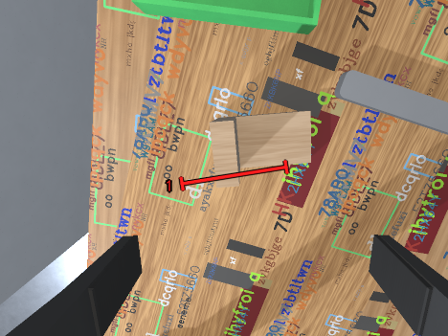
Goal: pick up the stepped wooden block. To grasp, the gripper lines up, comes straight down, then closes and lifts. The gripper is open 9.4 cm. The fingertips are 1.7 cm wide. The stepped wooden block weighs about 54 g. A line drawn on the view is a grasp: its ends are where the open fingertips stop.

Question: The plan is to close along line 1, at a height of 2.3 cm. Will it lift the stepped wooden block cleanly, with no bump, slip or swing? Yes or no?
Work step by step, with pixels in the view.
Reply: Open fingertips: [182, 183] and [286, 167]
Way in: clear.
The fingers overlap it by 4.4 cm from their tips.
Width at the pads: 1.6 cm
Once gripped, the pads press on it head-on.
Weight: about 54 g
Center of mass: [248, 143], 2.8 cm horizontally from the middle of where it's gripped
The pads can hold that.
Answer: Yes
